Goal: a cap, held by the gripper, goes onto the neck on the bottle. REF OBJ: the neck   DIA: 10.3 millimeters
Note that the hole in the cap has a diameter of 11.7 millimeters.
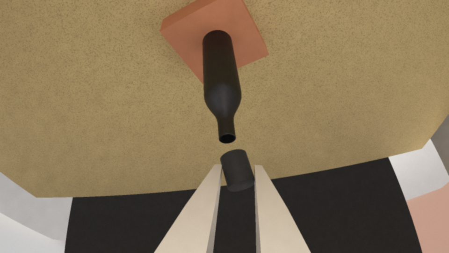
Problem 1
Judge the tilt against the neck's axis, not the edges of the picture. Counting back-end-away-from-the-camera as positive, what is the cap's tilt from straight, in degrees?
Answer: 5 degrees
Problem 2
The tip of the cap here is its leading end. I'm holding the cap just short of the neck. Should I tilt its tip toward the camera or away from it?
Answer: Away from the camera.
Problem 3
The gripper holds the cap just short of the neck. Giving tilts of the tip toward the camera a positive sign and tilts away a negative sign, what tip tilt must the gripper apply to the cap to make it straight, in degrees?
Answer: -5°
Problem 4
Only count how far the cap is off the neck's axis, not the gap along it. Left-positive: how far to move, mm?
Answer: 2.2 mm
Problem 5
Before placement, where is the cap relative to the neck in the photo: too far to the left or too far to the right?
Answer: It's too far to the right.
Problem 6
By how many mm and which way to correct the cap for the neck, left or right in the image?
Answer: 2.2 mm left
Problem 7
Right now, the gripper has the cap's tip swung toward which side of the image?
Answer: Left
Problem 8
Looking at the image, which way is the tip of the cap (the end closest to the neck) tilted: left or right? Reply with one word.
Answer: left
